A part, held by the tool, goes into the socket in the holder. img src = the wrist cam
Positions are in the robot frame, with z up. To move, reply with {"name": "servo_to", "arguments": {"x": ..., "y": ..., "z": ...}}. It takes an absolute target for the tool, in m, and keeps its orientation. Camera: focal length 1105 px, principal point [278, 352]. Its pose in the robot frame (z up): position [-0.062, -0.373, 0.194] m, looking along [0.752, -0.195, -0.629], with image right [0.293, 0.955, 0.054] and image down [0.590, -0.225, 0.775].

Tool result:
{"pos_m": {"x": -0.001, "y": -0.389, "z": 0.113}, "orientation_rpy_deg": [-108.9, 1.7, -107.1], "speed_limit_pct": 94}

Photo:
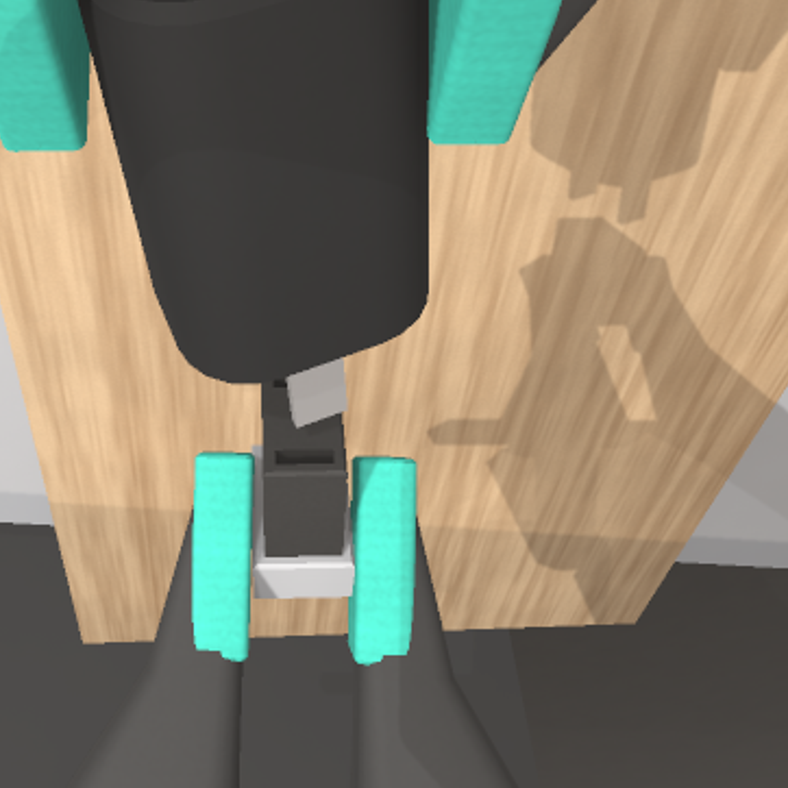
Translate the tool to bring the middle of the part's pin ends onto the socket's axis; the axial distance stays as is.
{"name": "servo_to", "arguments": {"x": -0.001, "y": -0.389, "z": 0.113}}
